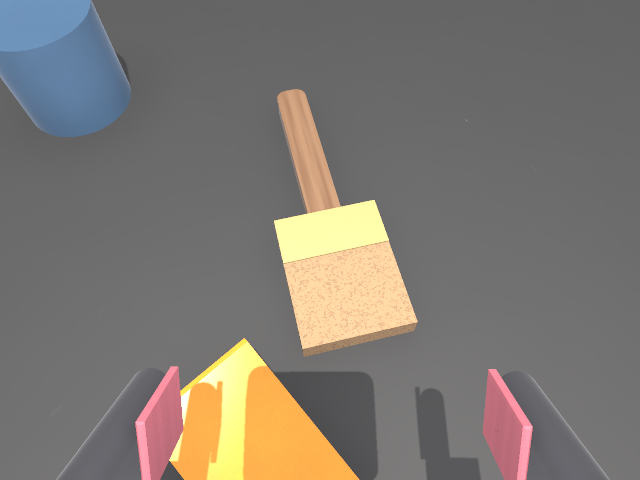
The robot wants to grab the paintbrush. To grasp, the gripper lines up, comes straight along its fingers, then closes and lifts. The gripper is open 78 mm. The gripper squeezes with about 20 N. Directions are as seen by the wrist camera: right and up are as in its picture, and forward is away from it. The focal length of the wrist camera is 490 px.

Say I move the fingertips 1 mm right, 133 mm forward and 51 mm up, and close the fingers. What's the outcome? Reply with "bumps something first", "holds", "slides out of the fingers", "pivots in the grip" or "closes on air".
holds
